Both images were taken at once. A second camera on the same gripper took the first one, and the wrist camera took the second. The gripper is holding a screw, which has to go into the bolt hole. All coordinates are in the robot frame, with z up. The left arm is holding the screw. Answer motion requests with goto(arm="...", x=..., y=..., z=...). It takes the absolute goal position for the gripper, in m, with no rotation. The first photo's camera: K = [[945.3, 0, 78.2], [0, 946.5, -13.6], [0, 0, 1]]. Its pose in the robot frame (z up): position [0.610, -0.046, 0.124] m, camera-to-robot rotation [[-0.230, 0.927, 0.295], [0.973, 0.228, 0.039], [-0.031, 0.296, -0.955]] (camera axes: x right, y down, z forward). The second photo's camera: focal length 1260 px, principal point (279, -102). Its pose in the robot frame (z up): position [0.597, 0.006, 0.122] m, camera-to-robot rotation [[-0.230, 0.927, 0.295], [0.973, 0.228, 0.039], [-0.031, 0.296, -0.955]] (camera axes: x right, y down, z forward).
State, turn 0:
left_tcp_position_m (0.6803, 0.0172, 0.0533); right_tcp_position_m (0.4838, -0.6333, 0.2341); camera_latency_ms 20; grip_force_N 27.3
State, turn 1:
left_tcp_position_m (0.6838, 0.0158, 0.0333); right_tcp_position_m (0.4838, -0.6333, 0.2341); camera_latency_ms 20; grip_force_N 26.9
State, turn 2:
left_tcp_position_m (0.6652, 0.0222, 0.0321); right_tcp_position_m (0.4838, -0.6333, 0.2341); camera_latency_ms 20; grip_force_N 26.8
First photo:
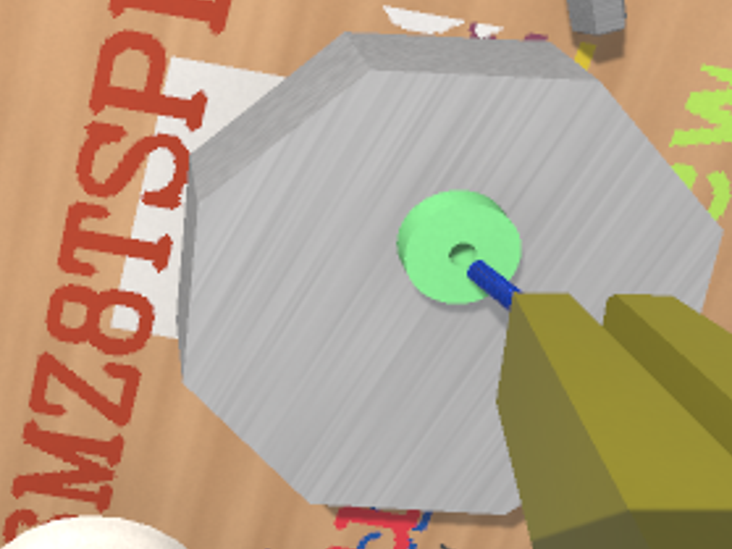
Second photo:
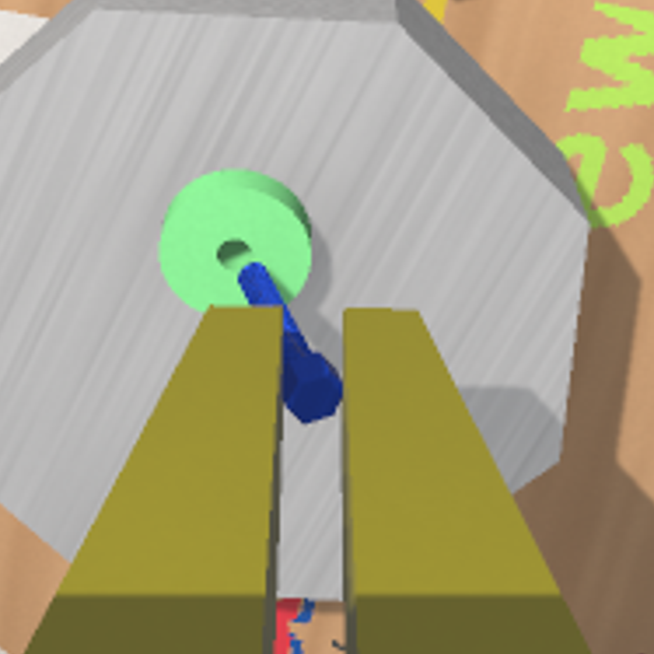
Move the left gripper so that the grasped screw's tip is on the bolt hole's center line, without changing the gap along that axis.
goto(arm="left", x=0.6639, y=0.0202, z=0.0321)

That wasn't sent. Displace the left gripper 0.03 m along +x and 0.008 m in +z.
goto(arm="left", x=0.6952, y=0.0222, z=0.0401)
